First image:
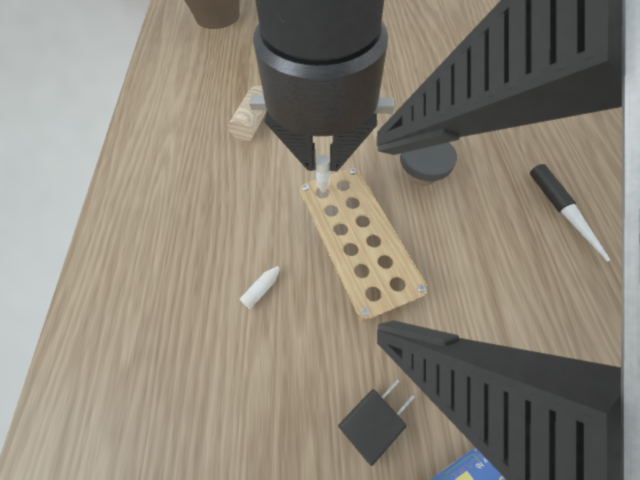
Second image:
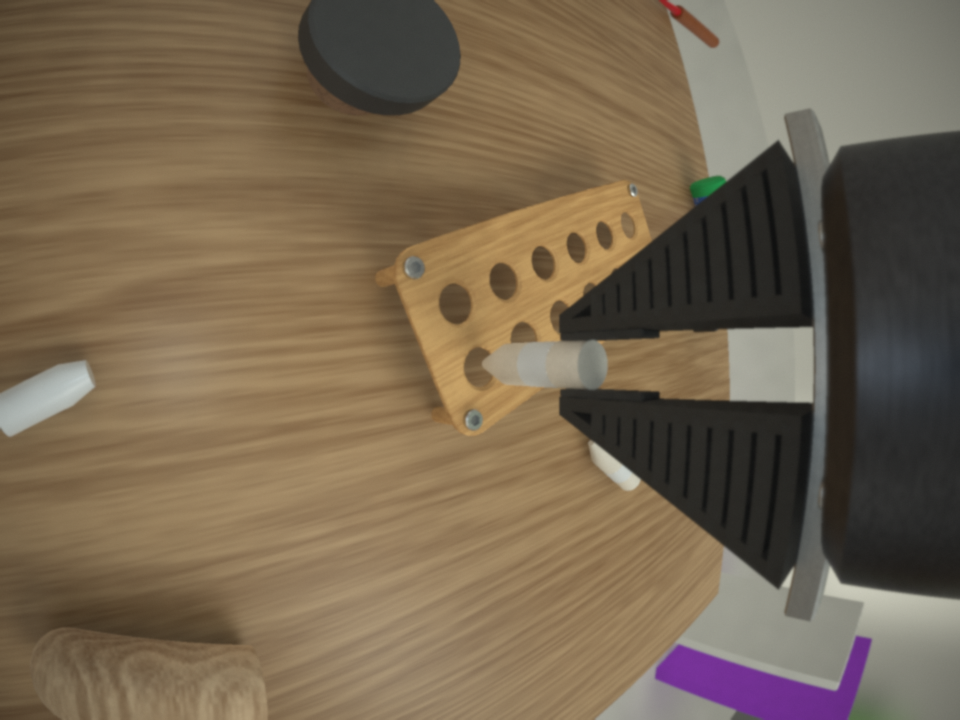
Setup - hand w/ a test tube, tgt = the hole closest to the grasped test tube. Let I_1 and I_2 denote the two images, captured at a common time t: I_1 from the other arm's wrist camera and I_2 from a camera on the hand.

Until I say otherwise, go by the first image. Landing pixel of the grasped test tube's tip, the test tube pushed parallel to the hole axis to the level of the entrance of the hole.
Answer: [323, 192]

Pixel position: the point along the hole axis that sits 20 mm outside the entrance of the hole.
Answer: [321, 177]

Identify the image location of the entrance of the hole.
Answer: [322, 192]

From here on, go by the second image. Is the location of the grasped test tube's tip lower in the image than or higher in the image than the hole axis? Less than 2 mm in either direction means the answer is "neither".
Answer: neither

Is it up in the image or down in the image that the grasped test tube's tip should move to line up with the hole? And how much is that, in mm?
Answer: 0.9 mm down

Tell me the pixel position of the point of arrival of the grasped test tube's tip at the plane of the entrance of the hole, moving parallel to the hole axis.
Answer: [481, 363]

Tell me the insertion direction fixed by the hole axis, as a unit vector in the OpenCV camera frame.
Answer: [-0.63, -0.01, 0.78]

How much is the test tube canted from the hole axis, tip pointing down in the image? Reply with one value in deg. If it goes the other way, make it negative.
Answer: 0

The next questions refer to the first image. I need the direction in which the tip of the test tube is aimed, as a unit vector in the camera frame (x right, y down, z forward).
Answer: [0.03, 0.49, 0.87]

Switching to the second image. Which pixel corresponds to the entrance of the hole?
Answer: [482, 367]

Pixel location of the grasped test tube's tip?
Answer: [485, 363]

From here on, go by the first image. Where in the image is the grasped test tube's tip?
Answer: [323, 191]

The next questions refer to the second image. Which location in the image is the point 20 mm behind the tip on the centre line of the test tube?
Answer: [536, 364]

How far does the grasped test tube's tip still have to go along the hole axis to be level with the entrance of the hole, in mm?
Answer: 1.8 mm

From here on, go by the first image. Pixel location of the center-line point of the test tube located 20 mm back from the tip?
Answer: [323, 175]

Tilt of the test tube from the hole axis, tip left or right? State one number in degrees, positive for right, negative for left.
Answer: 0
